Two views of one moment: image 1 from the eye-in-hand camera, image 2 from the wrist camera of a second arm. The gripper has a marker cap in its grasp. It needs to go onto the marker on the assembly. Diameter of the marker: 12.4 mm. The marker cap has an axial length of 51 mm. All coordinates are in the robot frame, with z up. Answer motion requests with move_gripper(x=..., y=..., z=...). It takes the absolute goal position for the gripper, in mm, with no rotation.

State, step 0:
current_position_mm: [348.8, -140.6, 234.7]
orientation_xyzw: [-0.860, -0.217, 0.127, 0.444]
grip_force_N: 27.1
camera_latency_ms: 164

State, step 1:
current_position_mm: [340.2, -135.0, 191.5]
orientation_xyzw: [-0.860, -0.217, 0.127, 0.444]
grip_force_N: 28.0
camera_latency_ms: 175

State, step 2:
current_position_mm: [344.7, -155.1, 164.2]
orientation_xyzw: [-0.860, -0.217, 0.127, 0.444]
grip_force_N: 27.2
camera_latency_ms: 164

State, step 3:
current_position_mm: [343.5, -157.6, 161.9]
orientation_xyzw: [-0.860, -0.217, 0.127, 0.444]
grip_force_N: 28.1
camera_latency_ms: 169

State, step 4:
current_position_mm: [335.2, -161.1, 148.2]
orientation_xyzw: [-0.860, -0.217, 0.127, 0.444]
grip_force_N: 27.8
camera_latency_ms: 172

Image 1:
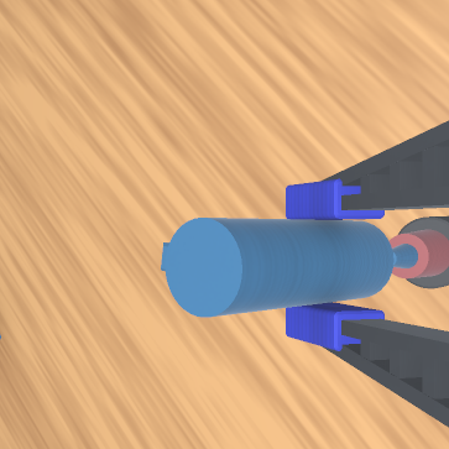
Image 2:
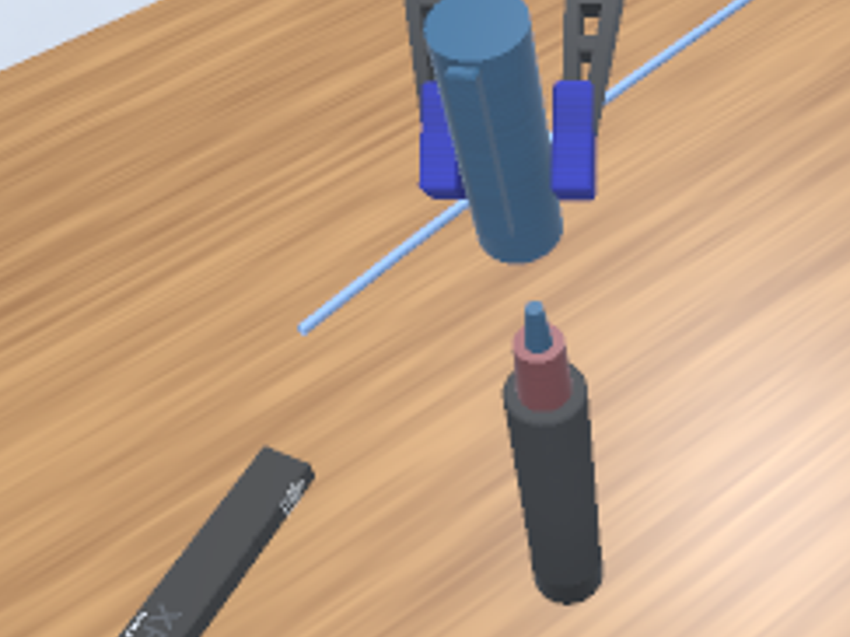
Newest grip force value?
27.8 N
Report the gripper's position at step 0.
[348.8, -140.6, 234.7]
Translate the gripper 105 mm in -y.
move_gripper(x=335.2, y=-266.1, z=148.2)
